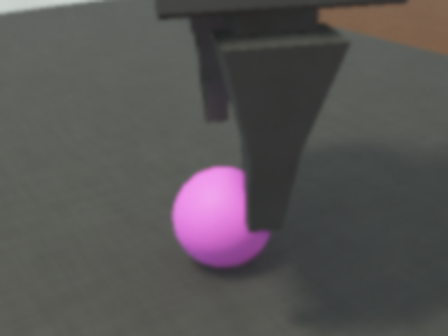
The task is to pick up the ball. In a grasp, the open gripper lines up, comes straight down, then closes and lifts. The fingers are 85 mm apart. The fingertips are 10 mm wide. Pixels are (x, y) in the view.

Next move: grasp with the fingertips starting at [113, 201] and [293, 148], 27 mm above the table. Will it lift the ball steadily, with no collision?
No
